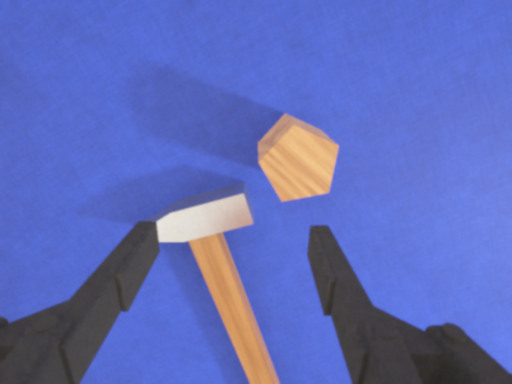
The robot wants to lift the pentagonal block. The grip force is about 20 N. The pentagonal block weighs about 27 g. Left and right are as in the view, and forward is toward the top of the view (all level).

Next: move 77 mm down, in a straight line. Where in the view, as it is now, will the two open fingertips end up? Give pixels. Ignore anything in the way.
[195, 174] and [288, 176]

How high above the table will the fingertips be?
6 mm

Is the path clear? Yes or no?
No
